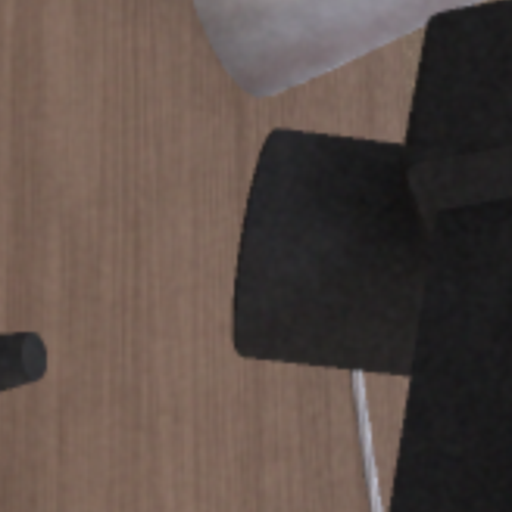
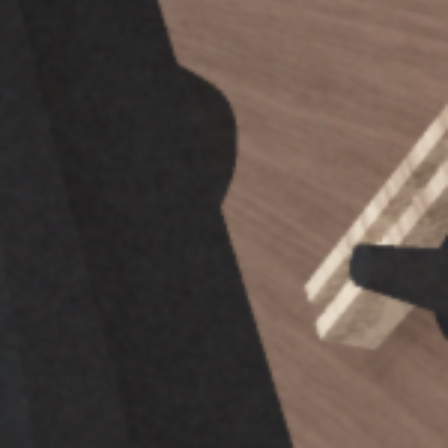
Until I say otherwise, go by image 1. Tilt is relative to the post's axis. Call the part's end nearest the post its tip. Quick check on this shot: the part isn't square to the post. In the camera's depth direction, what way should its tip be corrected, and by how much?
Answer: Away from the camera, 13°
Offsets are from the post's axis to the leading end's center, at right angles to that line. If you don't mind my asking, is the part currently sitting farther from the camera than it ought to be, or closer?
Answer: farther
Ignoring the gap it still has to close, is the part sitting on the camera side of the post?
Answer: No
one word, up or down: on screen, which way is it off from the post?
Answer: up
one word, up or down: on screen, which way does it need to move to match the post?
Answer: down
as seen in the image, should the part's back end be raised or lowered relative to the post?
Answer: it should be raised.
